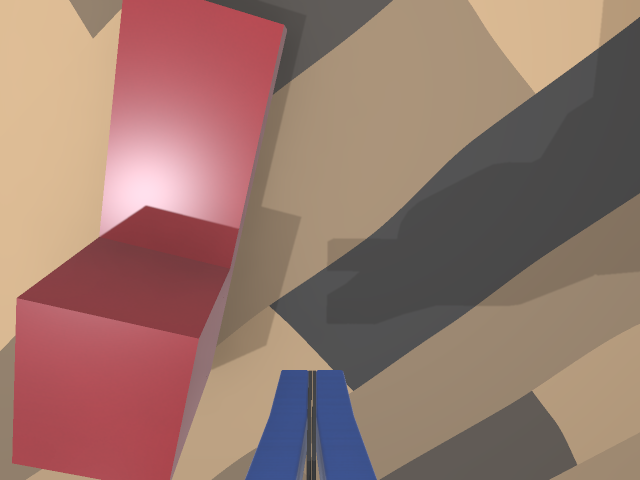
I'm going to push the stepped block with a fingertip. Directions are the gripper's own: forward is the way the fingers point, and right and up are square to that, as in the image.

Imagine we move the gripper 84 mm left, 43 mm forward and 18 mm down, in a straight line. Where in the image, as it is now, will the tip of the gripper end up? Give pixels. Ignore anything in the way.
(127, 355)

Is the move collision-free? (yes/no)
no
